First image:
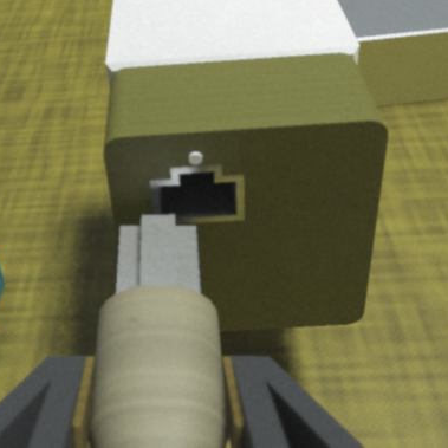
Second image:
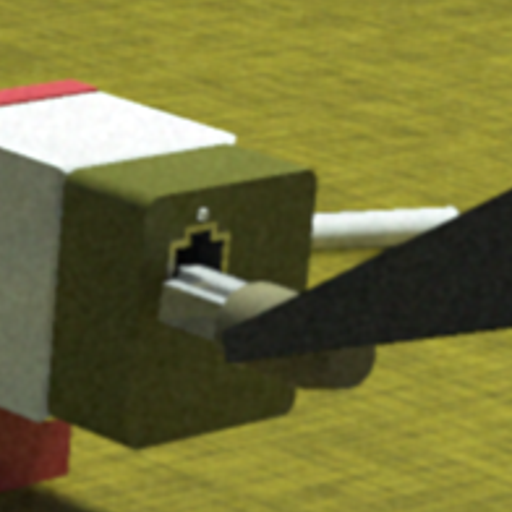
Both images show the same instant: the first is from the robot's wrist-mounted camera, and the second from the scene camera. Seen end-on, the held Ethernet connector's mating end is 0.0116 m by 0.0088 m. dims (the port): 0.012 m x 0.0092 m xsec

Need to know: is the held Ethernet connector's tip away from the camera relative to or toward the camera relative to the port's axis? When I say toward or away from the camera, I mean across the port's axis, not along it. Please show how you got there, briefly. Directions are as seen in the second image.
The second image: leading end at (183, 298), port at (198, 263)
The first image: leading end at (158, 239), port at (198, 200)
Let g be the gap along the axis, d the offset away from the second image's camera, and s the offset downward in the second image
s ≈ 6.4 mm
In the second image it looks -0.3 mm out along the axis: 0.75 g + 0.66 d = -0.3
In the first image it looks -6.7 mm across the axis (right is positive): 0.93 d - 0.38 s = -6.7
Solving: g = 3.6 mm, d = -4.6 mm
Answer: toward
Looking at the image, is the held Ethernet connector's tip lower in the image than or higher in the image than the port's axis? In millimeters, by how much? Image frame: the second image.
6.4 mm lower
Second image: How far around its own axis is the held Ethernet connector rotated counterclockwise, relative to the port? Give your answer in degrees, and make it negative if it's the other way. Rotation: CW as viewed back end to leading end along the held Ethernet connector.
-5
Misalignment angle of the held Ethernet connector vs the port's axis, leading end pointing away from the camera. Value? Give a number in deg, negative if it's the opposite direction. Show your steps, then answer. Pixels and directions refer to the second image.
Leading end at (183, 298)
30 mm back along its center line: (312, 345)
If it were straight, that would be at (312, 345)
The difference has a component of 0.2 px away from the camera
At about 3.88 px/mm, that's 0.2 / 3.88 = 0.1 mm
Its back end leans asin(0.1 / 30) = 0° that way
Answer: 0
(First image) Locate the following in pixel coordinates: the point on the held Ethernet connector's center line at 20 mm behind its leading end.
(158, 346)
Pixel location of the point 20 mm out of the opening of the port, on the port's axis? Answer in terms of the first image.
(205, 300)
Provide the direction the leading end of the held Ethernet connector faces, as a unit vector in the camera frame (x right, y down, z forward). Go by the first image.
[0.00, -0.58, 0.82]
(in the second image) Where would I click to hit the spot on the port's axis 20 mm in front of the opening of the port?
(282, 292)
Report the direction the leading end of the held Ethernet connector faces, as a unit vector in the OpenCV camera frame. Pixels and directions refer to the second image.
[-0.67, -0.33, 0.66]
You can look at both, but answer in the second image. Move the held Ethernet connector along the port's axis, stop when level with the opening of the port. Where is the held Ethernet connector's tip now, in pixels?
(168, 292)
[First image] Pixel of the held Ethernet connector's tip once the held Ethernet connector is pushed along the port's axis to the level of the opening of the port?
(158, 223)
